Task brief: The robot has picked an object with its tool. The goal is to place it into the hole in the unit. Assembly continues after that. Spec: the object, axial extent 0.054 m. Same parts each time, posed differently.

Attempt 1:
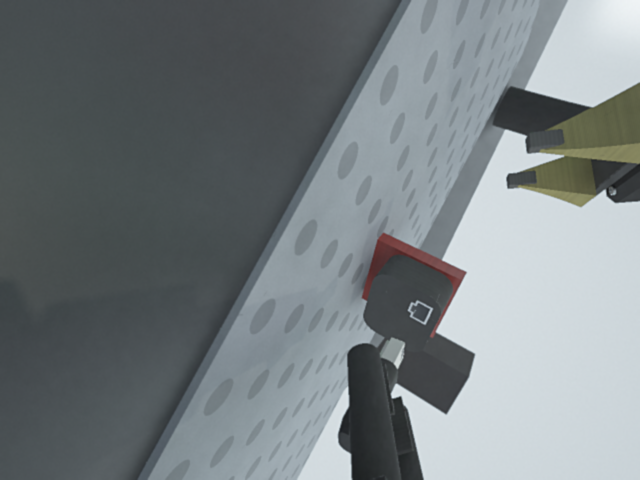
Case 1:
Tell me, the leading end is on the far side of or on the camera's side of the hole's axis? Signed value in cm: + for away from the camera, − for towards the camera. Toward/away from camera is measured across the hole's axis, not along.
0.10
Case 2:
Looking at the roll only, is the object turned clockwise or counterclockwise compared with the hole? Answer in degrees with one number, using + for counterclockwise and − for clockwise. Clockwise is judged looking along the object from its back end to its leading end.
11

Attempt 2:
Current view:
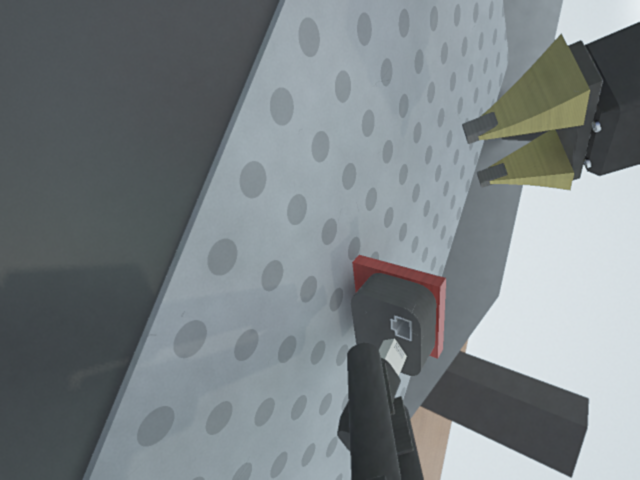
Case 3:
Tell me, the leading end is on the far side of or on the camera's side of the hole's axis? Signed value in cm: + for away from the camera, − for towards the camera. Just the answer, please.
0.51
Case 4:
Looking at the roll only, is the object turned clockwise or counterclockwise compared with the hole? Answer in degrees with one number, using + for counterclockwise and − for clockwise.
31

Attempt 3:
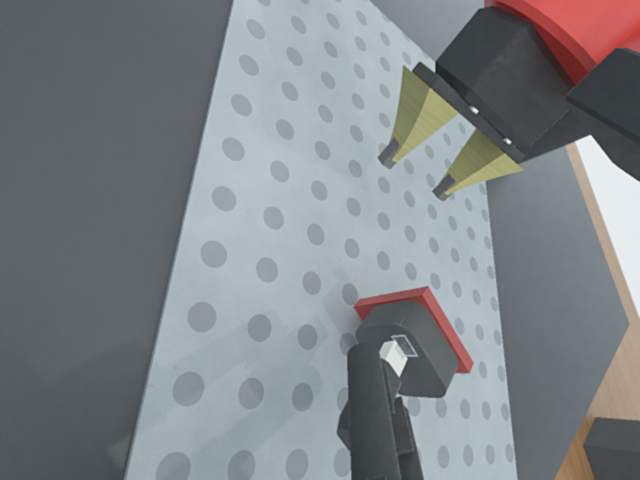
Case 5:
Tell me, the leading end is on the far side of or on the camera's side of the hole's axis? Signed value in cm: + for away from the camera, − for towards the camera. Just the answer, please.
-0.33
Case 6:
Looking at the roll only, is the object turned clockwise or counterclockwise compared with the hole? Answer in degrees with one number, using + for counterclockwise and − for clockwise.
2
